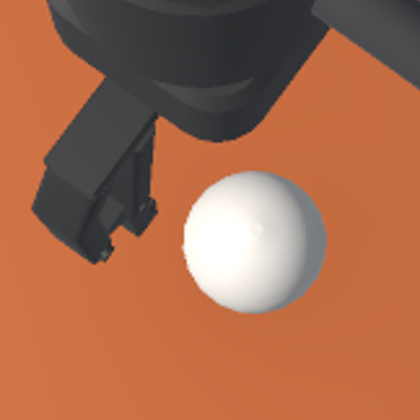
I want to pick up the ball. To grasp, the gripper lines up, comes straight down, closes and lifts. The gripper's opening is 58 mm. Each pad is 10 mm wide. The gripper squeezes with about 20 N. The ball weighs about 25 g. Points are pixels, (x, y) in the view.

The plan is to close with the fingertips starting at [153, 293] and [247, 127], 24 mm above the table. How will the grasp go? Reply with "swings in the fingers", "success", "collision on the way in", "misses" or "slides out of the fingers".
slides out of the fingers
